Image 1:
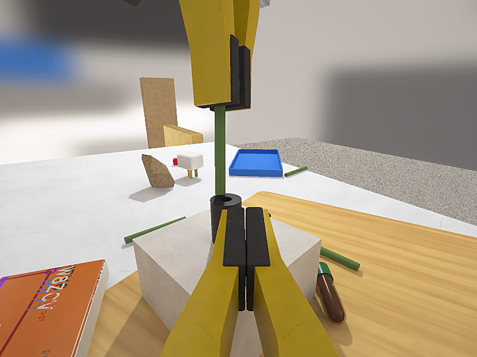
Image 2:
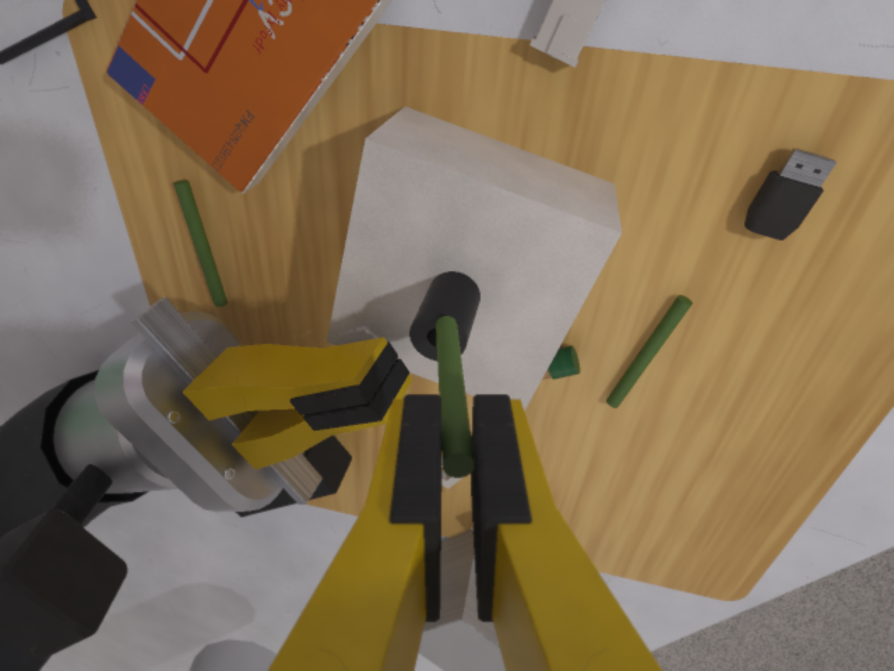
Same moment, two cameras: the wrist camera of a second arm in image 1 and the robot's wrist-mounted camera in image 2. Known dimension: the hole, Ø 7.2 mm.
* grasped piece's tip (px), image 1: [220, 194]
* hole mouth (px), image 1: [225, 199]
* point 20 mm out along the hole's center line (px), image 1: [225, 166]
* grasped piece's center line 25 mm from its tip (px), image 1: [220, 153]
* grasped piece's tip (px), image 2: [446, 325]
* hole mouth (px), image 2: [438, 338]
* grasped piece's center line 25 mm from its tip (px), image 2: [450, 368]
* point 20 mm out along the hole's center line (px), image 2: [422, 377]
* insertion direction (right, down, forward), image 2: [0.20, -0.56, 0.80]
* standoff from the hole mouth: 1 mm
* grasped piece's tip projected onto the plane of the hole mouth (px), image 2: [447, 323]
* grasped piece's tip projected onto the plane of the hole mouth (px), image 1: [220, 195]
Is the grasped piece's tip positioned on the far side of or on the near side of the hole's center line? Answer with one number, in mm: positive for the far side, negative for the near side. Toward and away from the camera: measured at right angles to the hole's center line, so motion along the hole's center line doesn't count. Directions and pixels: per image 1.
6
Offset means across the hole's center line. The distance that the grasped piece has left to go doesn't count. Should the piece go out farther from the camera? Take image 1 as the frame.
No
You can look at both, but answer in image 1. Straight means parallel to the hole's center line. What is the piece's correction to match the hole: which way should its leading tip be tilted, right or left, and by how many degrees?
Right, 2 degrees
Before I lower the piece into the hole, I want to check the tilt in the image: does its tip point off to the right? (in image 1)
No
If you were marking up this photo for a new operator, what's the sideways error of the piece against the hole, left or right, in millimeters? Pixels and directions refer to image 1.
Left, 3 mm
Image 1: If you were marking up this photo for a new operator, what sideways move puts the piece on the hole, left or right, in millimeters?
Right, 3 mm
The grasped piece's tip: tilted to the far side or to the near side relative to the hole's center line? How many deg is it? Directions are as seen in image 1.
near side, 16°
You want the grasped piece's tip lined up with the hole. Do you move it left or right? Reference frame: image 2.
left
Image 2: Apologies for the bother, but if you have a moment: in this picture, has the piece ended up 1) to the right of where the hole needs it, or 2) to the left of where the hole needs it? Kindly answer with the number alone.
1
